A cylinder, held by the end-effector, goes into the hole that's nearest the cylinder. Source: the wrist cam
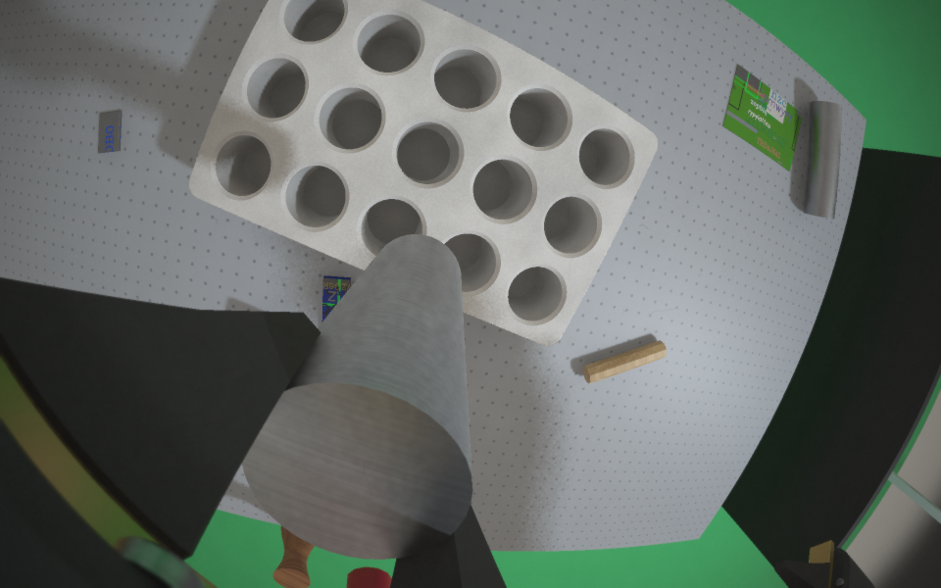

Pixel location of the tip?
(416, 278)

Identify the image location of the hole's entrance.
(391, 230)

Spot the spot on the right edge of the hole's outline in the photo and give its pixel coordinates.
(422, 229)

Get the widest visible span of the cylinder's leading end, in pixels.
90

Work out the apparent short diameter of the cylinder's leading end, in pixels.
86

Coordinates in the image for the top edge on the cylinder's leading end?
(414, 234)

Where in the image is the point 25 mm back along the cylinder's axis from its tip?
(408, 302)

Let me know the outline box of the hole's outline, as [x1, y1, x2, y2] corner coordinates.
[360, 199, 422, 260]

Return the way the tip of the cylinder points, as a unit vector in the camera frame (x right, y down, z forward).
[-0.03, -0.29, 0.96]

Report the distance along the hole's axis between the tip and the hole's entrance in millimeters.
Hard to tell when looking along the axis: roughly 59 to 81 mm. A look from the side would settle it.

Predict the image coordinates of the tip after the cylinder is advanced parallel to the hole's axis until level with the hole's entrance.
(411, 240)

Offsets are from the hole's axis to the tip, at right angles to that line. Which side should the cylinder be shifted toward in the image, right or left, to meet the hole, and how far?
Left, 9 mm

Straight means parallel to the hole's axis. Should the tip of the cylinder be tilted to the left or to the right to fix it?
The tip should be tilted to the left.

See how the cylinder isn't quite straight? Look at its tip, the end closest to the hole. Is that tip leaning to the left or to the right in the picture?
Right

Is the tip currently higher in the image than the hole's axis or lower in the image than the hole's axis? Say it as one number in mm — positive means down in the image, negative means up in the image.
5

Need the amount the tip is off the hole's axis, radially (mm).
11
